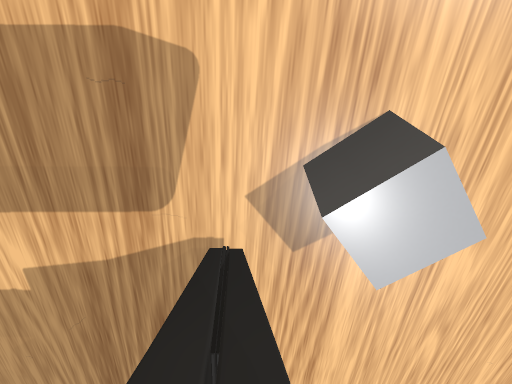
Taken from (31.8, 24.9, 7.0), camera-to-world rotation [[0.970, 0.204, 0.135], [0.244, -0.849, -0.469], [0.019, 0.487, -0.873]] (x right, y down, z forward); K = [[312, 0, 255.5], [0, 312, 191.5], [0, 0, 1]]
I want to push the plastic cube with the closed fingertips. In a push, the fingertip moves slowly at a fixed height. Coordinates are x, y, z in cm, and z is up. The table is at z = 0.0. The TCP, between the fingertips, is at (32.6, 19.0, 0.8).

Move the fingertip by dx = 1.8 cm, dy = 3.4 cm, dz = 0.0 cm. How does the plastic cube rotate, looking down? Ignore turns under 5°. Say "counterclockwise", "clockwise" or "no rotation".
clockwise
